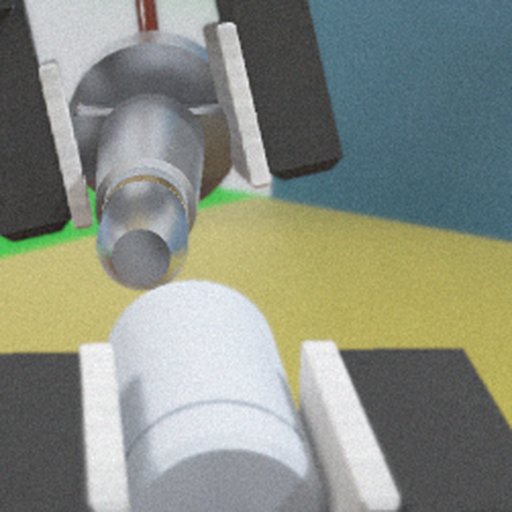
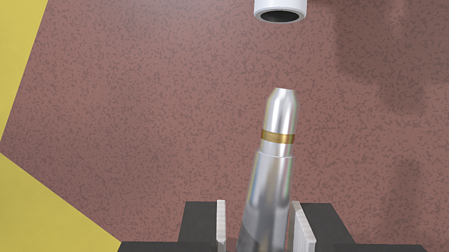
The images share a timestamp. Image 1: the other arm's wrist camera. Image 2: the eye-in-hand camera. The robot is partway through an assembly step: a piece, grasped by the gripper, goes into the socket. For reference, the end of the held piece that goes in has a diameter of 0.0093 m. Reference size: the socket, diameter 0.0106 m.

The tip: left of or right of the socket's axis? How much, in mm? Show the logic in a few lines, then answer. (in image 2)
Tip at [285, 88], socket at [279, 16]
Gap along the axis ≈ 19.6 mm
Pushed straight in, it lands at [289, 16]
Its miss has a component of 9.9 px right
Scale that way ≈ 3.73 px/mm
Offset = 9.9 / 3.73 = 2.7 mm
=> right, 2.7 mm

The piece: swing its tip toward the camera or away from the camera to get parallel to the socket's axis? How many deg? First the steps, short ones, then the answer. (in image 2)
If it were straight, the piece would be seen about 84° from end-on
It's seen about 92° from end-on
Its tail end leans 92 - 84 = 8° away from the camera, so its tip points toward the camera
=> away, 8°

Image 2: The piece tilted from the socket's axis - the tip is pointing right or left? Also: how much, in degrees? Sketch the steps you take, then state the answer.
Tip at [285, 88]
30 mm back along its center line: [268, 193]
If it were straight, that would be at [278, 198]
The difference has a component of 10.1 px left
At about 3.63 px/mm, that's 10.1 / 3.63 = 2.8 mm
Its tail end leans asin(2.8 / 30) = 5° that way, so its tip points right
=> right, 5°
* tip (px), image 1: [141, 257]
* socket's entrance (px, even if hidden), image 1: [189, 355]
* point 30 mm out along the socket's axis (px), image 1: [159, 214]
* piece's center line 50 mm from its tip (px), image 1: [151, 142]
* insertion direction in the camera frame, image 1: [0.02, 0.28, -0.96]
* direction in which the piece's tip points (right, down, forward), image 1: [-0.08, 0.16, -0.98]
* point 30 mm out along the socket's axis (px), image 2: [273, 126]
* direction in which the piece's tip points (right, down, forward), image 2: [0.13, -0.98, -0.15]
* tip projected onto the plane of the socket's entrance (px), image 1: [157, 356]
